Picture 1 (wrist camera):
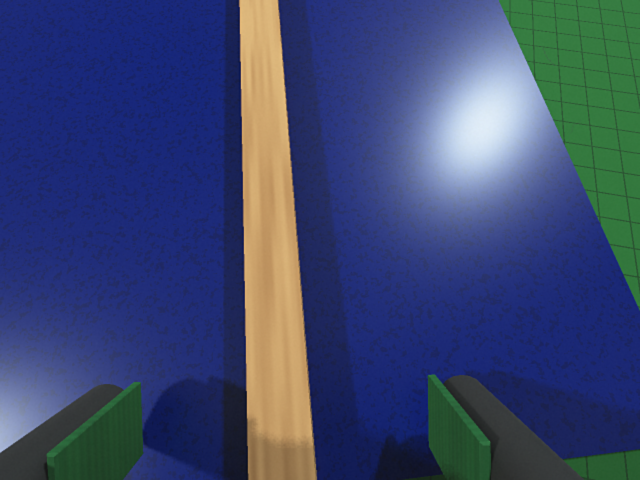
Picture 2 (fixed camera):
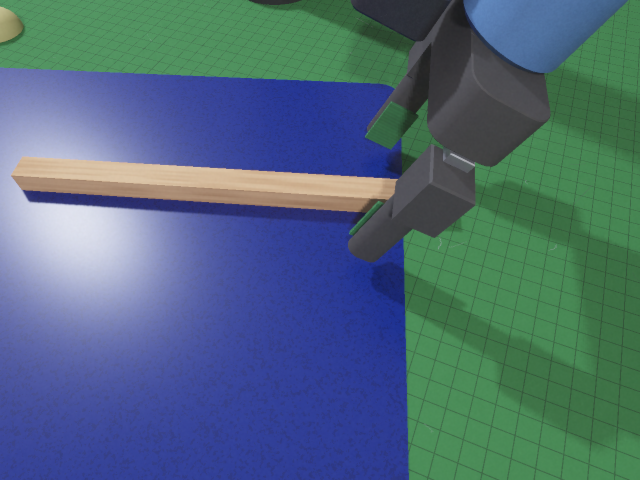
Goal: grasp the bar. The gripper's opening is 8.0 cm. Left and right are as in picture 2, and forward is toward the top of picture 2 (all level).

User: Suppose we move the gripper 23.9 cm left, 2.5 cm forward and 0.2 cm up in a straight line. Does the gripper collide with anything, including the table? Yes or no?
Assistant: No
